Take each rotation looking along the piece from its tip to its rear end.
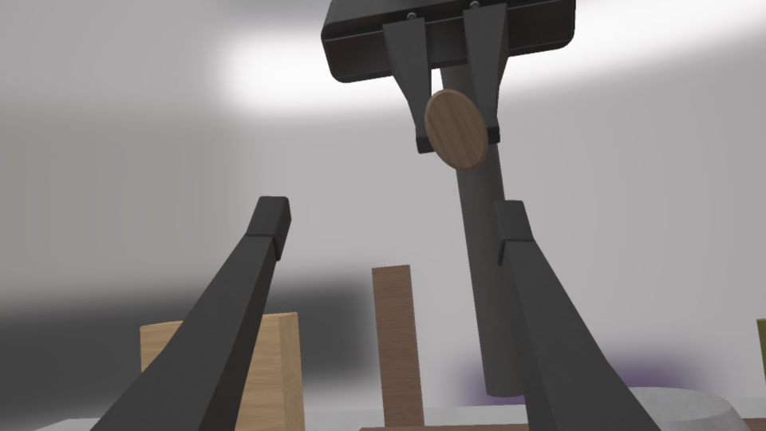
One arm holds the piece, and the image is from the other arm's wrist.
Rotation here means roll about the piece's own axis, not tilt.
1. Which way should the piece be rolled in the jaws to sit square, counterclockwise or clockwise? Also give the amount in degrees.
17 deg clockwise
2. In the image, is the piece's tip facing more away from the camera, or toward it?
toward
